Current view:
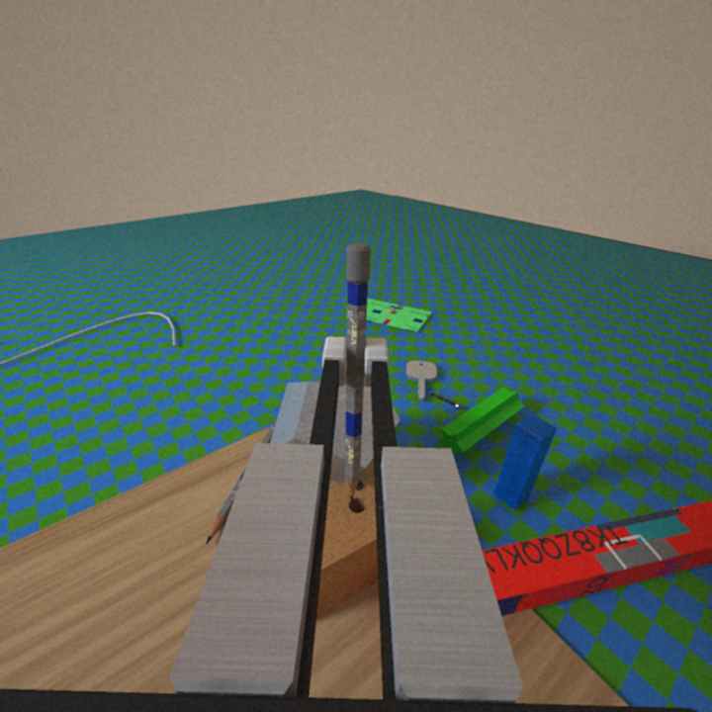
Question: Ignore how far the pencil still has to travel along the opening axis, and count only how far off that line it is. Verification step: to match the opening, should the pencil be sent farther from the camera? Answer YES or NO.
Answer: YES
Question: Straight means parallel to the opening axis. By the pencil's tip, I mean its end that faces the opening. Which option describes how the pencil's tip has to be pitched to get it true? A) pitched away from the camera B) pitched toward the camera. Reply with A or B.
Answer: A
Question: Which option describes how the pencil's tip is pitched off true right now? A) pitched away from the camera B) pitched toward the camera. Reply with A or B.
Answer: B
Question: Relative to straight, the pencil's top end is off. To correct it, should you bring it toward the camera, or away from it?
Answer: toward
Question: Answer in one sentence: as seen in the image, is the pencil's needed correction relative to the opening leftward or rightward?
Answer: Its needed correction is rightward.
